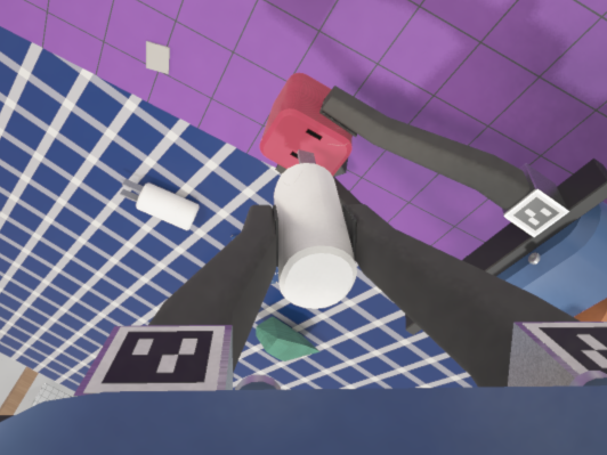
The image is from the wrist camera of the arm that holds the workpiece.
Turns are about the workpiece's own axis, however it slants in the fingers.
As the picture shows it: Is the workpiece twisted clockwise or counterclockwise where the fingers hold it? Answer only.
Clockwise
